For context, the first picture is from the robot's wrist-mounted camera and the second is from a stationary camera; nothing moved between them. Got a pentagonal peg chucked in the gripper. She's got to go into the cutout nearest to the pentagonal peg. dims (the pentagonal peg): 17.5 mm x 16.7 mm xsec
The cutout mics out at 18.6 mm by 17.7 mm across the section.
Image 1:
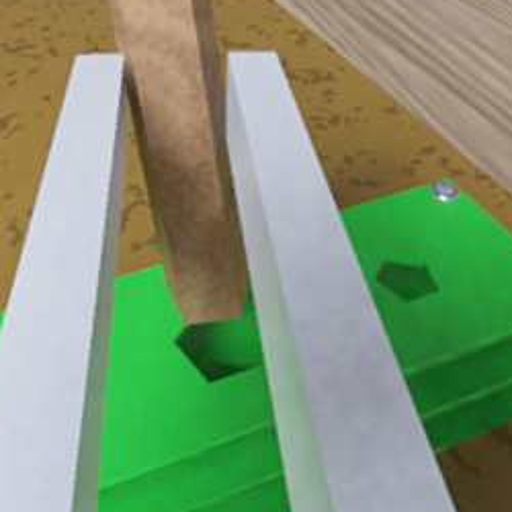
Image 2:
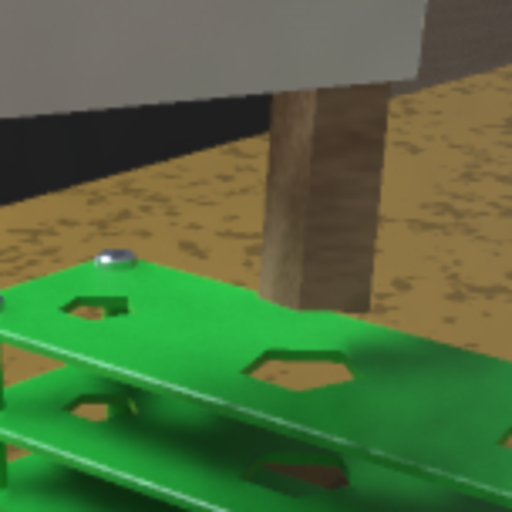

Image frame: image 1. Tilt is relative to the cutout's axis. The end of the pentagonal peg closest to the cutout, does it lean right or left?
It leans right.
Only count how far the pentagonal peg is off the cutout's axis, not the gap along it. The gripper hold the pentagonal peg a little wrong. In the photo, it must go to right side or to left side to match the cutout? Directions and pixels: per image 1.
Right side
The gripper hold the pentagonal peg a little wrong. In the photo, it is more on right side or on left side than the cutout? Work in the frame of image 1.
Left side
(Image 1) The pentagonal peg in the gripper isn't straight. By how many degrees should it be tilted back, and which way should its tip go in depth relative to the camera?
7°, tip away from the camera
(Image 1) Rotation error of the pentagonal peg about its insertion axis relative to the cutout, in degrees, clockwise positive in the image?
+17
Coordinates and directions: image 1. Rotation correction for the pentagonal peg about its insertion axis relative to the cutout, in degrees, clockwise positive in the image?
-17
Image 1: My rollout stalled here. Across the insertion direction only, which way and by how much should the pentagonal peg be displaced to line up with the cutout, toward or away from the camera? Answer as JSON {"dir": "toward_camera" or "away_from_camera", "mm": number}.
{"dir": "toward_camera", "mm": 4}
